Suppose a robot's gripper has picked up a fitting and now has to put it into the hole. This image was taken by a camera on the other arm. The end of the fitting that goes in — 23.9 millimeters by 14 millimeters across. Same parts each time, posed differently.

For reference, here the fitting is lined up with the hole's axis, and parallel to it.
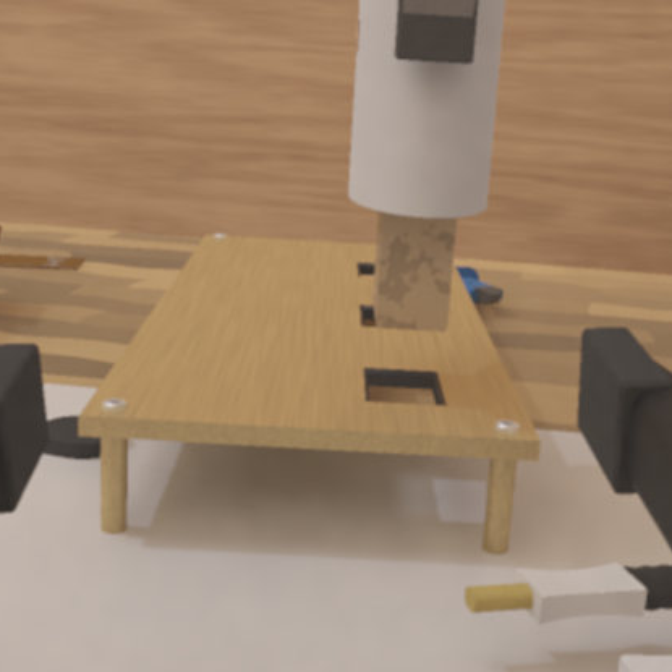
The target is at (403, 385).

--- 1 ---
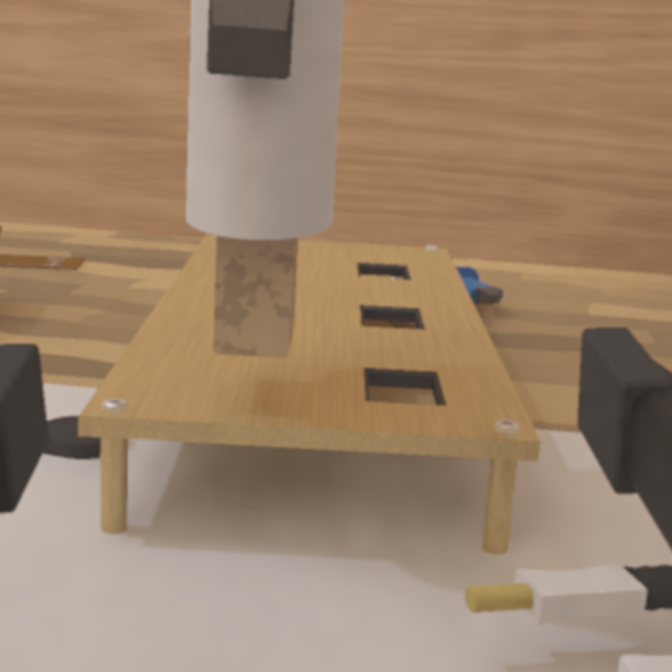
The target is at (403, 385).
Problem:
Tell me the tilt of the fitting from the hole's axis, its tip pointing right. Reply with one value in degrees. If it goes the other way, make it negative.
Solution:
0

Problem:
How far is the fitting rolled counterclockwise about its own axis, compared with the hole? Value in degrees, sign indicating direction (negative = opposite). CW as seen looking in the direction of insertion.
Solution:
0

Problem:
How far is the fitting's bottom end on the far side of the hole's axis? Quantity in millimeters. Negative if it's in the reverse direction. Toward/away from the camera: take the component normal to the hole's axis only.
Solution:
-12.9
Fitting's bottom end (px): (255, 341)
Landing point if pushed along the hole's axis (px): (253, 394)

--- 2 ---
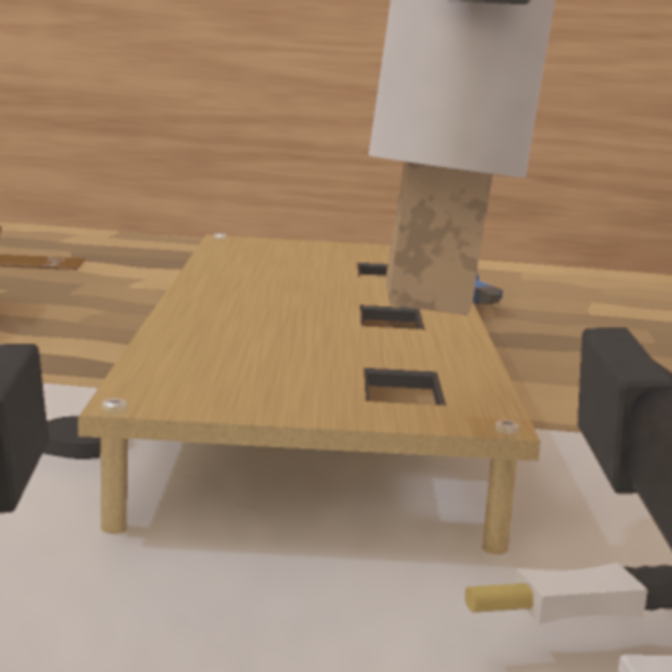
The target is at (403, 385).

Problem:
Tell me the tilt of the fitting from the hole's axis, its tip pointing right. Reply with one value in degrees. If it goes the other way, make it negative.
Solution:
-4

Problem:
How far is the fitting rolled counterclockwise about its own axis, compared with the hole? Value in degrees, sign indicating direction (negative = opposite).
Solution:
-1

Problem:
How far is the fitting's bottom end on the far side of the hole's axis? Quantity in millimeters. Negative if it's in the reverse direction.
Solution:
-29.3
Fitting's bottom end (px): (425, 302)
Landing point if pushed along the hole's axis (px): (415, 429)

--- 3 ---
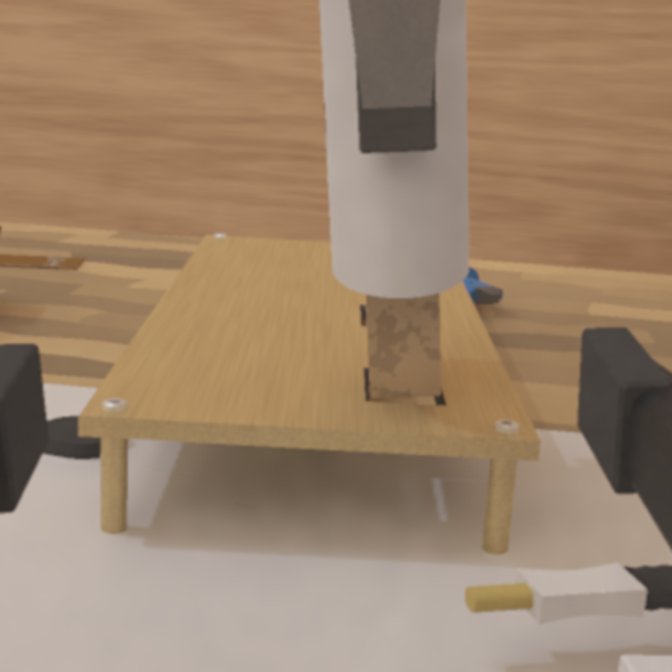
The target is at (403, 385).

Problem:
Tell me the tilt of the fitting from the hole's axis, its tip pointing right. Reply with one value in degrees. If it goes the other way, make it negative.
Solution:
6

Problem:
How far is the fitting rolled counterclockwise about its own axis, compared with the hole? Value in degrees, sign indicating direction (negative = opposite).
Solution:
0

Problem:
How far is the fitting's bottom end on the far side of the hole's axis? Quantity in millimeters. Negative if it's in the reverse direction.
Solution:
0.0
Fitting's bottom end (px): (403, 379)
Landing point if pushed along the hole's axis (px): (402, 385)

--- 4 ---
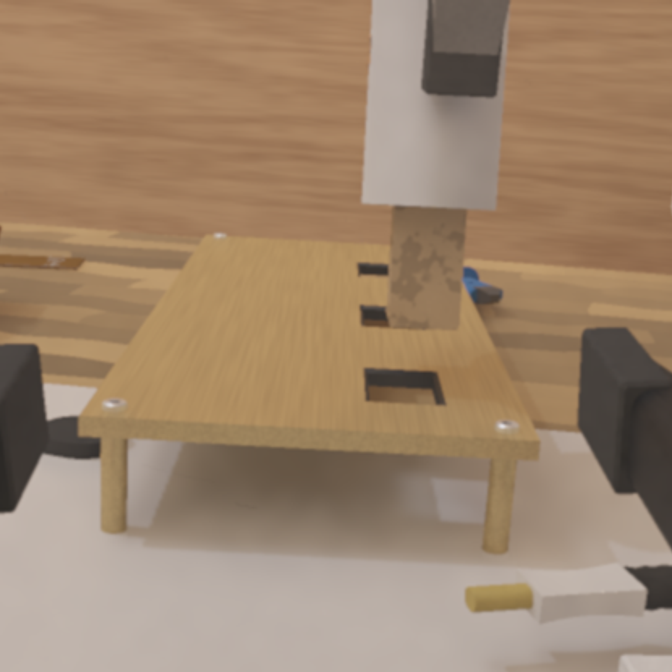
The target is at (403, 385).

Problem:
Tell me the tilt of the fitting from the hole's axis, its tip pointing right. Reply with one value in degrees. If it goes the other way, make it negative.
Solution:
1

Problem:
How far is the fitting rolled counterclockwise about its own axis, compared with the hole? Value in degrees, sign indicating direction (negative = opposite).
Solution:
-1

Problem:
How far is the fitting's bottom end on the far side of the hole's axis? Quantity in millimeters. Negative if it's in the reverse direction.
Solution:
5.2
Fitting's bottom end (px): (420, 323)
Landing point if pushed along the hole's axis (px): (416, 380)
